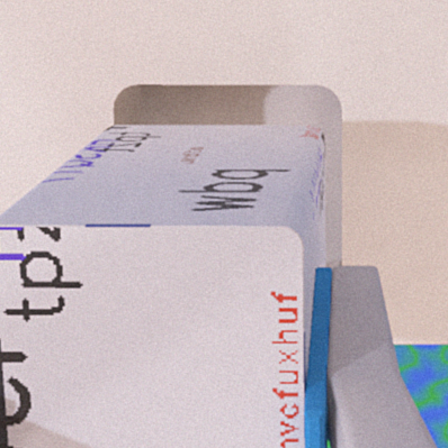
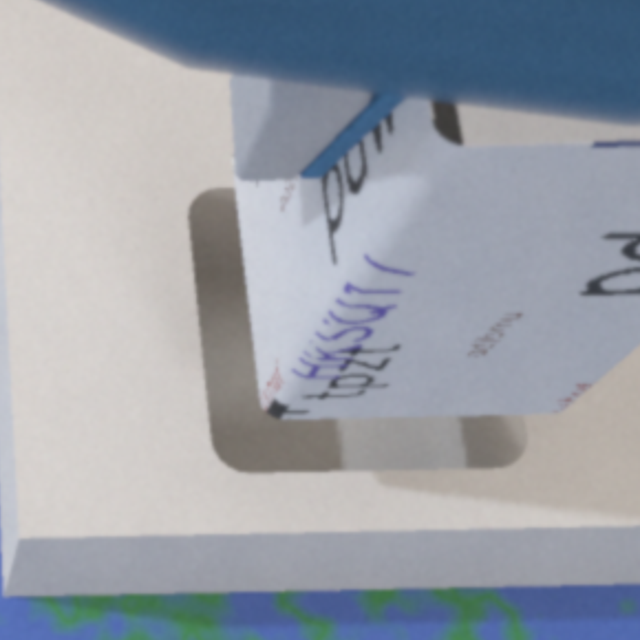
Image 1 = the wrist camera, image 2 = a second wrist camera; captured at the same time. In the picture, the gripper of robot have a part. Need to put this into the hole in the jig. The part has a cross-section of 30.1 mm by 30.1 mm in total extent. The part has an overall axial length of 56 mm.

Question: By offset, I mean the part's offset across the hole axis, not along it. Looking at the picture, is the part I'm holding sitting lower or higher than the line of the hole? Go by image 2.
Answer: lower

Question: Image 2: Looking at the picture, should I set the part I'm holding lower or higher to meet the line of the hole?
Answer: higher
